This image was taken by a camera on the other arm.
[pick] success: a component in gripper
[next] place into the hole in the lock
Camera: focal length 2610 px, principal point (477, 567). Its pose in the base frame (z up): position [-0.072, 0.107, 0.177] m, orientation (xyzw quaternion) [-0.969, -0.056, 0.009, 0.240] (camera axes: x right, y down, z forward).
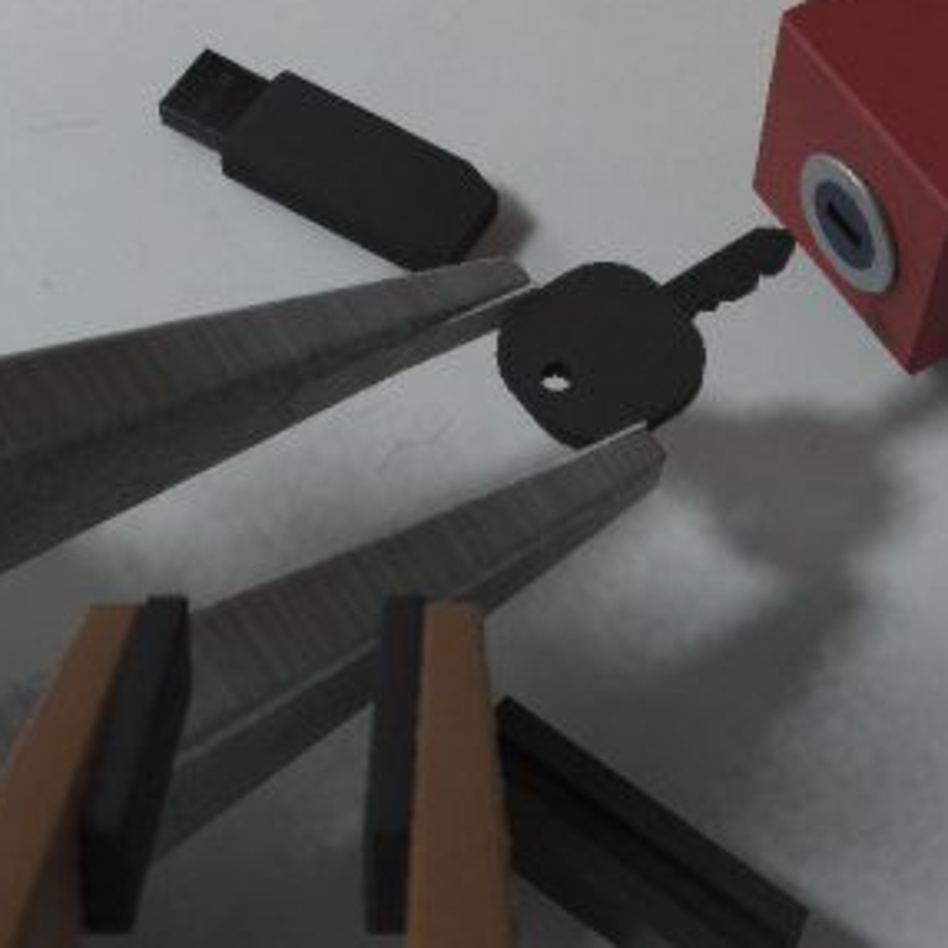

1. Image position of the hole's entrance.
(844, 225)

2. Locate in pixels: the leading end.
(790, 239)

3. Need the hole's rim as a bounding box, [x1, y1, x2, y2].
[825, 199, 862, 252]

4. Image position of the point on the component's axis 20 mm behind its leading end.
(664, 316)

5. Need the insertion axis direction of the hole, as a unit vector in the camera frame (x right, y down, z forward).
[0.84, -0.47, 0.26]

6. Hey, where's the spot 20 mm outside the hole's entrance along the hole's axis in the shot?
(715, 295)

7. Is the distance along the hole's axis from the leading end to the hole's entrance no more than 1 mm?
No

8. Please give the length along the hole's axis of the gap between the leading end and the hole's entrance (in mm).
8

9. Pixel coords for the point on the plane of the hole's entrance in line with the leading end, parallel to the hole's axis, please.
(844, 209)

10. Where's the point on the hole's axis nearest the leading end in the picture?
(790, 254)

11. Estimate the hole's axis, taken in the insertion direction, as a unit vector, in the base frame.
[0.78, 0.63, 0.00]

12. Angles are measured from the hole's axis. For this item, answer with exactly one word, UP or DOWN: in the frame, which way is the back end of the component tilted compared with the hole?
DOWN

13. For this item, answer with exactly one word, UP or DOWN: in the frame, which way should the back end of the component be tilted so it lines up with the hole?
UP

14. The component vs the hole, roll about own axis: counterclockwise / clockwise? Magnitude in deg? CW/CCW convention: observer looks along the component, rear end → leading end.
Hard to tell from this view: somewhere between 15° clockwise and 14° counterclockwise. I'd look again from closer, or from another side.

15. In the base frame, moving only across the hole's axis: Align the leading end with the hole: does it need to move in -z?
Yes

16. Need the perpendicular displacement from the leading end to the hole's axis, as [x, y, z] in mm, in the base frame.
[0.3, -0.4, -2.8]

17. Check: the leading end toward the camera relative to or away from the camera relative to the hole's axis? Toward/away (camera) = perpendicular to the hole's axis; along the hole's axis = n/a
Toward

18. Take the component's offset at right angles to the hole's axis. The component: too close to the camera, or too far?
Too close
